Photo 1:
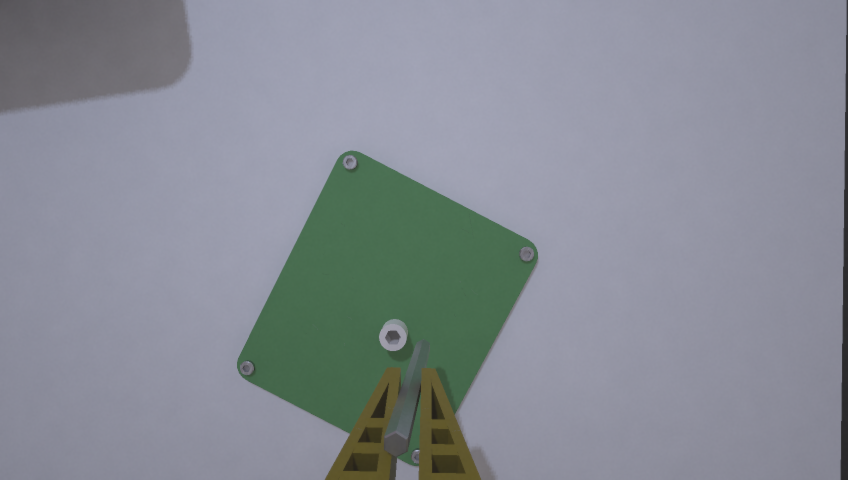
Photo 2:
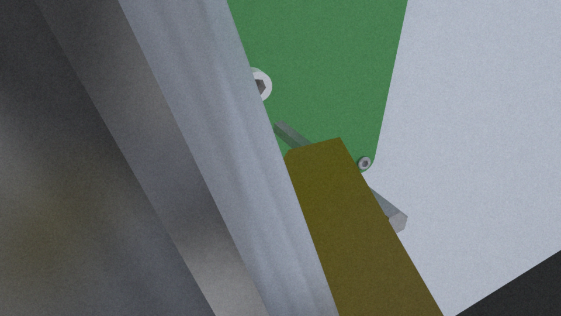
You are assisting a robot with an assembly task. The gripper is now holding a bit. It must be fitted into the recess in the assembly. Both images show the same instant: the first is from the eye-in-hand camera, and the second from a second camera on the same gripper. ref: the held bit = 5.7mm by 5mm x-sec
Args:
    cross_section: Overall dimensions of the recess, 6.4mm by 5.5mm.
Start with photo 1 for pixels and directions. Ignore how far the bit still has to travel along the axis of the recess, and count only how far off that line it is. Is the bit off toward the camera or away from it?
toward
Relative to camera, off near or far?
Near
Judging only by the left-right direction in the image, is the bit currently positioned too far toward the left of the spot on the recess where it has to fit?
No
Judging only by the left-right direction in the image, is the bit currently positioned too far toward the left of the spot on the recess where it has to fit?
No
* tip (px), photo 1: (423, 346)
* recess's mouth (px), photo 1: (392, 337)
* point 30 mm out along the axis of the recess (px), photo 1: (383, 364)
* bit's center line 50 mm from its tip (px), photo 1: (407, 403)
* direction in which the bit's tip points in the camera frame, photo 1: [0.07, -0.03, 1.00]
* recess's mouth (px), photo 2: (257, 87)
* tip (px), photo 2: (280, 127)
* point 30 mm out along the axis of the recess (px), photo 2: (286, 111)
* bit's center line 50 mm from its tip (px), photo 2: (348, 184)
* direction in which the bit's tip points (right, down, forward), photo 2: [-0.33, -0.33, 0.89]
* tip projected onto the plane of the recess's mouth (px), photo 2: (269, 117)
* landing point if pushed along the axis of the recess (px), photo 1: (424, 337)
